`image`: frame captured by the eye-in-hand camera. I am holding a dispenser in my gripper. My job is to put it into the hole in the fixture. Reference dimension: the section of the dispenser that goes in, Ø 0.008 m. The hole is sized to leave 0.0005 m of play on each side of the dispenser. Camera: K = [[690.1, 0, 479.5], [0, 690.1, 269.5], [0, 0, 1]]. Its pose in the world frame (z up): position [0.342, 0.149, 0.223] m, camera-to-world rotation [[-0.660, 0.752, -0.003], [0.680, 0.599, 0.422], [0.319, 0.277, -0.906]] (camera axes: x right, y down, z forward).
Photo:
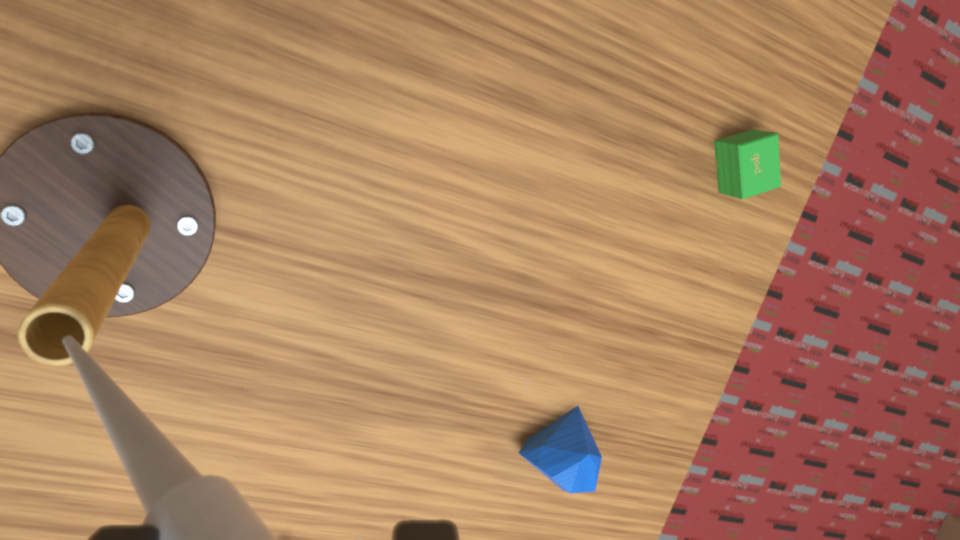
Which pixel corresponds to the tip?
(68, 339)
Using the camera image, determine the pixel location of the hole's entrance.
(55, 336)
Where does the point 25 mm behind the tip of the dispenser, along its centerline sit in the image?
(118, 412)
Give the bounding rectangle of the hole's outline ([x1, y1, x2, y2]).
[25, 311, 84, 360]
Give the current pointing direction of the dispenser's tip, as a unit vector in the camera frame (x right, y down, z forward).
[-0.68, -0.35, 0.65]
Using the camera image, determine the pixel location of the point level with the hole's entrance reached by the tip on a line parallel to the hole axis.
(72, 331)
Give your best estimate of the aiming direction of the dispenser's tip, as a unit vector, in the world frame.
[0.18, -0.40, -0.90]
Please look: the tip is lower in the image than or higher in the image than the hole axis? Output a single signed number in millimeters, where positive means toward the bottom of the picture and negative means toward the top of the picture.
0
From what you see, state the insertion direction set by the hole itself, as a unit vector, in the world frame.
[0.00, 0.00, -1.00]
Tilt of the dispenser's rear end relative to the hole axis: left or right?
Right
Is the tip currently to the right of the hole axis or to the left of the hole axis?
Right
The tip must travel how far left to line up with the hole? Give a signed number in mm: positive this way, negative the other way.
3
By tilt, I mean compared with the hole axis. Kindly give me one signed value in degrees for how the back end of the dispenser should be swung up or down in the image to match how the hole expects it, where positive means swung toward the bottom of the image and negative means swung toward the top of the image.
-8.7°
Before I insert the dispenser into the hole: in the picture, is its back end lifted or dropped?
Dropped
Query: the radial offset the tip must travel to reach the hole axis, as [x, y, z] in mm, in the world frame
[2.2, -1.6, 0.0]
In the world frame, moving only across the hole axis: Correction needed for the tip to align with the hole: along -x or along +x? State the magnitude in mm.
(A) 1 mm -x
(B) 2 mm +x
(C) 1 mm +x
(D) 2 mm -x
B
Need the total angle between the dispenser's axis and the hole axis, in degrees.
25.9
